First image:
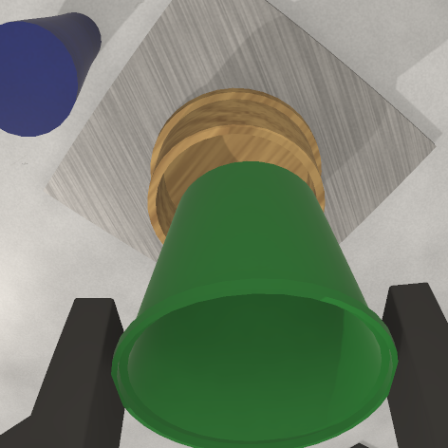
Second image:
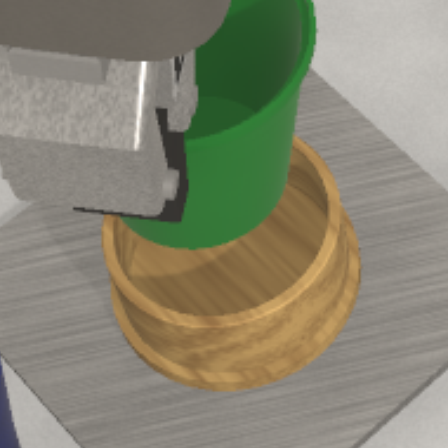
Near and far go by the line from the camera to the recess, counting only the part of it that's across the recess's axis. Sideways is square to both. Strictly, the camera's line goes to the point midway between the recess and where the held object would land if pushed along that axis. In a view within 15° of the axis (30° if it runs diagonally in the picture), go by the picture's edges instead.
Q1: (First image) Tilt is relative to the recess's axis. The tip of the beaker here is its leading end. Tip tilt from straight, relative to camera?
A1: 4° toward the camera.
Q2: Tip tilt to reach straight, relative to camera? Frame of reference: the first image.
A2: 4° away from the camera.
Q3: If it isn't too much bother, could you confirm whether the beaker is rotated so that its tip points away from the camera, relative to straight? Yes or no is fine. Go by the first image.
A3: No
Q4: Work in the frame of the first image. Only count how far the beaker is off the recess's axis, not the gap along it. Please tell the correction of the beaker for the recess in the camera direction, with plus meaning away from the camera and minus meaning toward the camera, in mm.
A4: +3 mm
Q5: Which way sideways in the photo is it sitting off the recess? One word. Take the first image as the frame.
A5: right
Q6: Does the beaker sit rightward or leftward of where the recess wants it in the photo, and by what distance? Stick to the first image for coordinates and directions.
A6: Rightward, 3 mm
